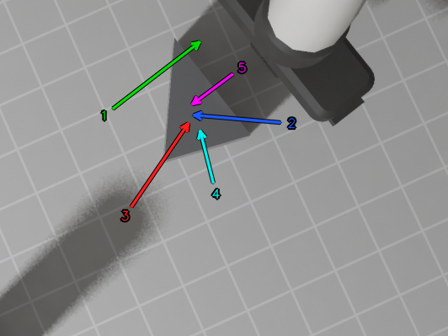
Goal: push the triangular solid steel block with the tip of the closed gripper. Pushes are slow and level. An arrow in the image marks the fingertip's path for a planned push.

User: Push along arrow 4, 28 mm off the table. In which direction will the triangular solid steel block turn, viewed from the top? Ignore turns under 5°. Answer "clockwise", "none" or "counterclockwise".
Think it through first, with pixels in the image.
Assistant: The push goes from (213, 182) to (200, 131).
In the image, it goes mostly up.
The center of mass is at (194, 113).
The push's line passes through the center of mass.
Pushing up, through the center of mass, slides it with almost no turn.
Answer: none
